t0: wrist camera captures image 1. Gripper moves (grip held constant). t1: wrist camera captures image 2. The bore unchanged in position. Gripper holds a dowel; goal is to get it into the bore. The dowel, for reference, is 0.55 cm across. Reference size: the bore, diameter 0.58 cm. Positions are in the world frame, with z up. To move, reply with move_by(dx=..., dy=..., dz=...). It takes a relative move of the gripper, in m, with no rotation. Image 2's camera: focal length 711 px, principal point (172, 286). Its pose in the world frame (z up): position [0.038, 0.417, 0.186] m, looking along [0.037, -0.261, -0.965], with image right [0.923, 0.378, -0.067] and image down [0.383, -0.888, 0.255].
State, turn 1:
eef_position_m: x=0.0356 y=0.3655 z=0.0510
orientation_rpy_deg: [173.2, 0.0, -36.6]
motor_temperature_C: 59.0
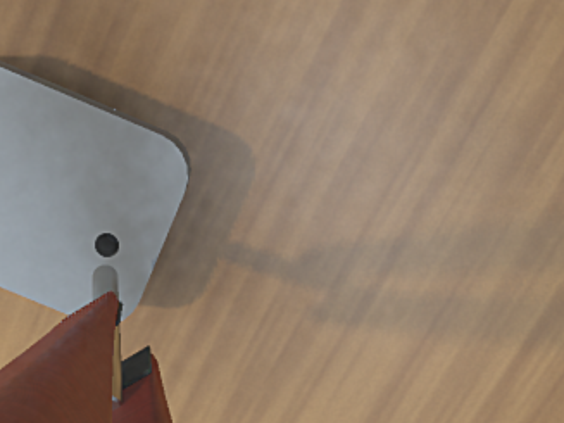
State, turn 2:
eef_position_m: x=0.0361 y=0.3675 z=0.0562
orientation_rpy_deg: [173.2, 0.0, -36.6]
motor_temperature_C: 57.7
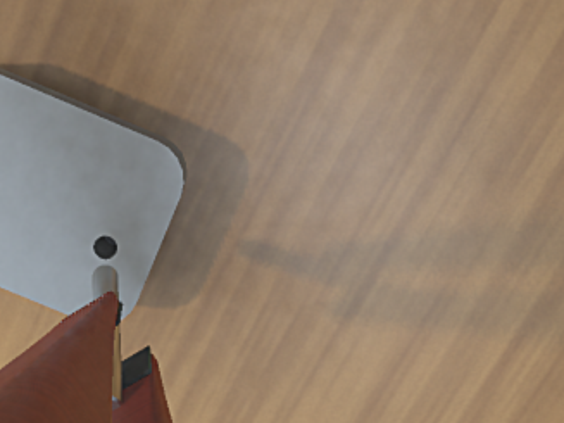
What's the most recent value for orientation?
[173.2, 0.0, -36.6]
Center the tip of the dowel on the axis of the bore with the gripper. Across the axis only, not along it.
move_by(dx=-0.0035, dy=0.0011, dz=0.0000)
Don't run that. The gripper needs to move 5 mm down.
move_by(dx=0.0000, dy=0.0000, dz=-0.0050)
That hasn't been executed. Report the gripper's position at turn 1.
x=0.0356 y=0.3655 z=0.0510
